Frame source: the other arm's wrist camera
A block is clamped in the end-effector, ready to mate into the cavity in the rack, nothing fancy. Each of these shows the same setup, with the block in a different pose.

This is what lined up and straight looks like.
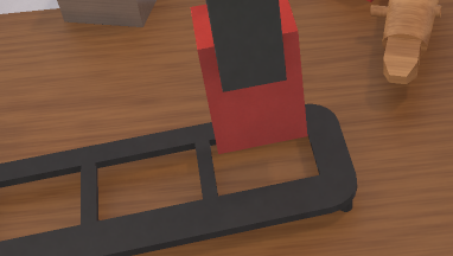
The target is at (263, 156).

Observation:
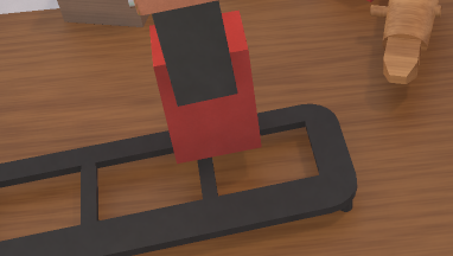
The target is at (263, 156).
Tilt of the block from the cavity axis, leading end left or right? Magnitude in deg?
0°
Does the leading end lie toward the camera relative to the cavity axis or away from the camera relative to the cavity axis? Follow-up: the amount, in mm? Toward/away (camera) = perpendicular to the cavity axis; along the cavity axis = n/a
Away, 11.5 mm
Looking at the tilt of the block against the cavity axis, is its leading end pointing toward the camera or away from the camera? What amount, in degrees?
0°
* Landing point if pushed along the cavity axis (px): (217, 141)
